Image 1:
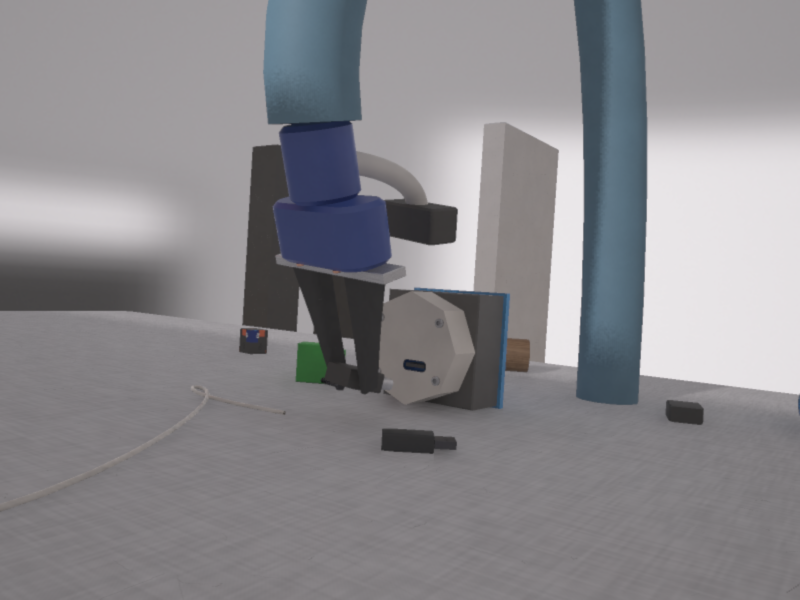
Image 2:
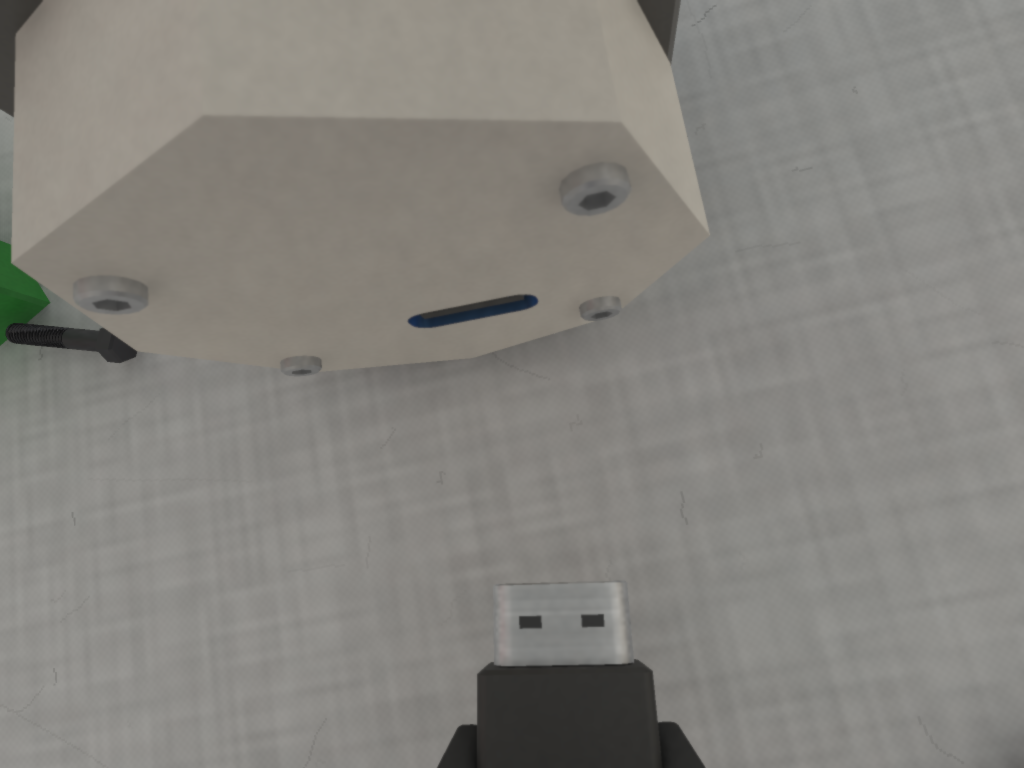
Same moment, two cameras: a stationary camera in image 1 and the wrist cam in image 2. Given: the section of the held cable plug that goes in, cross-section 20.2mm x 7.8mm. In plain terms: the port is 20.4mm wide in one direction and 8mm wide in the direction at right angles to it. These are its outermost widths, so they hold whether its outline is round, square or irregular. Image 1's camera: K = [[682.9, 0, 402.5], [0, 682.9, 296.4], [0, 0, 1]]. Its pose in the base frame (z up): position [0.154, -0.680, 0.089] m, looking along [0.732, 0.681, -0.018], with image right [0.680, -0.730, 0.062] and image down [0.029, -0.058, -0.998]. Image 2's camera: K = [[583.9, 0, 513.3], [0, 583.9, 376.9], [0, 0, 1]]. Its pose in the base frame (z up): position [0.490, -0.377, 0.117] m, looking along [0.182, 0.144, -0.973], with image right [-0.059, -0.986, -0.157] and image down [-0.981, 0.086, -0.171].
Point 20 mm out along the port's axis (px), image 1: [397, 367]
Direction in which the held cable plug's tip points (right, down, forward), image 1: [0.66, 0.21, 0.72]
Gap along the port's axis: 42.4 mm
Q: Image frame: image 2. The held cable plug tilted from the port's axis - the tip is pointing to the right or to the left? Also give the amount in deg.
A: Right, 7°
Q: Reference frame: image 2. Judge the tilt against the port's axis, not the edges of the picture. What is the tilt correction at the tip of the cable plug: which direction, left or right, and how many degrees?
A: Left, 7°
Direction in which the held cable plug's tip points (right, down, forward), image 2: [-0.02, -0.93, 0.36]
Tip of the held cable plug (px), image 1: [382, 382]
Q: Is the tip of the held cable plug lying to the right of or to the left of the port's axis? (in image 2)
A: Right
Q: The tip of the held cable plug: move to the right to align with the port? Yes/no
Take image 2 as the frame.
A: No
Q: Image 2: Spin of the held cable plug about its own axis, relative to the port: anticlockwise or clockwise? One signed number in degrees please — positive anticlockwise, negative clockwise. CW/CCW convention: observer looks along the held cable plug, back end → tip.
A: -6
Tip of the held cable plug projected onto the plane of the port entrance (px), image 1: [420, 377]
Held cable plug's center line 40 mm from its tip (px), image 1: [337, 374]
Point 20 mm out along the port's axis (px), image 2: [491, 439]
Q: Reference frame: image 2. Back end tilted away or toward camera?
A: toward
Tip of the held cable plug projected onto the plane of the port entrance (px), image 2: [517, 318]
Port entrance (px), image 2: [473, 312]
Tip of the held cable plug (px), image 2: [559, 582]
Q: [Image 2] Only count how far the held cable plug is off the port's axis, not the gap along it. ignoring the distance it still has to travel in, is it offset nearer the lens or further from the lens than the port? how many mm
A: further from the lens, 6.8 mm
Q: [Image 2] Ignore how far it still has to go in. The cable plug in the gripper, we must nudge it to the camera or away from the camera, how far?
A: To the camera, 6.8 mm.
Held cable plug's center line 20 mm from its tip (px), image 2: [567, 734]
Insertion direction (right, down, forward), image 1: [0.61, 0.02, 0.79]
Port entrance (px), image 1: [414, 365]
